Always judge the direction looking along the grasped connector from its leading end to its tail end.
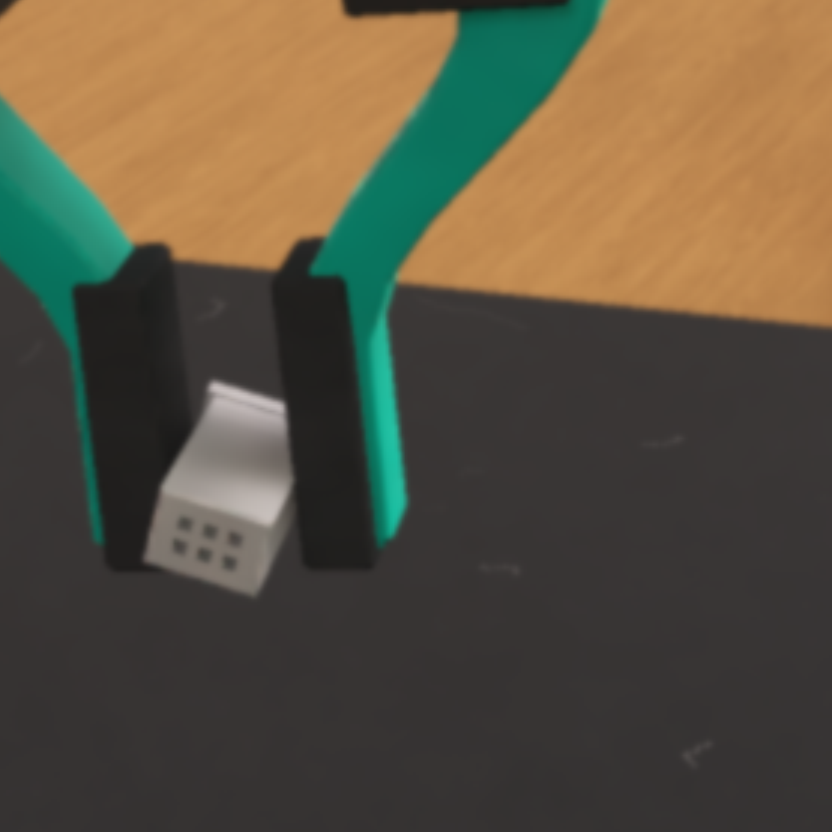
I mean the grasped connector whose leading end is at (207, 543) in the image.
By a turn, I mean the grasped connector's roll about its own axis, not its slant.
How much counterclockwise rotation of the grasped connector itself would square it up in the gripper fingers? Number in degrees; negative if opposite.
20
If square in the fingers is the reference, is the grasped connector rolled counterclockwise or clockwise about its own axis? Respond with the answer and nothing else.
Clockwise
